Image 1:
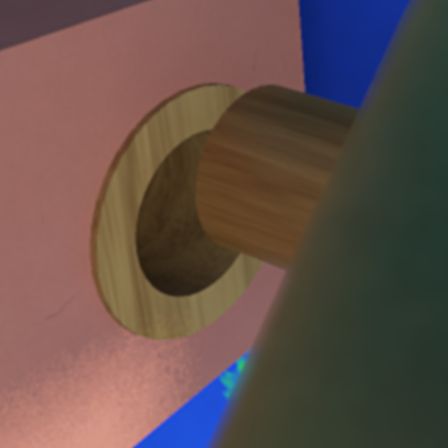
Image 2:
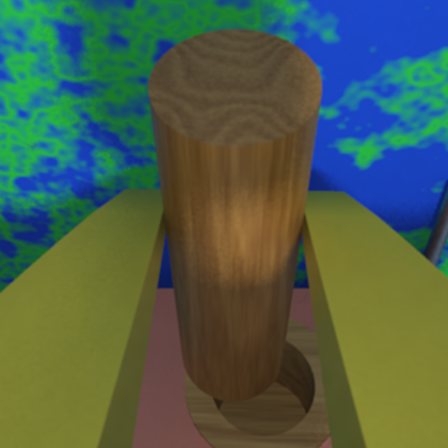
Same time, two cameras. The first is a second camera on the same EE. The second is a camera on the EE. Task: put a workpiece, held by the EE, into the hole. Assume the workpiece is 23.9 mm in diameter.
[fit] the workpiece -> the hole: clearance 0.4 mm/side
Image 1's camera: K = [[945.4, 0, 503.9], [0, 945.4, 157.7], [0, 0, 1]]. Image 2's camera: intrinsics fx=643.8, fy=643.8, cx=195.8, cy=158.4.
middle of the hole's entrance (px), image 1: (202, 213)
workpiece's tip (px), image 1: (256, 166)
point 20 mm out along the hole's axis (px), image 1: (316, 249)
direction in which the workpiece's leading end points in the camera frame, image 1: [-0.89, -0.26, 0.38]
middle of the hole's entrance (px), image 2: (262, 382)
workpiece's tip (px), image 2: (232, 351)
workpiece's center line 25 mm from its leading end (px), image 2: (232, 298)
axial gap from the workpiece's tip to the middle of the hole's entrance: 7 mm
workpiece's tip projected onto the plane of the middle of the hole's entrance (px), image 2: (233, 363)
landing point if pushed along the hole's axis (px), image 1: (219, 156)
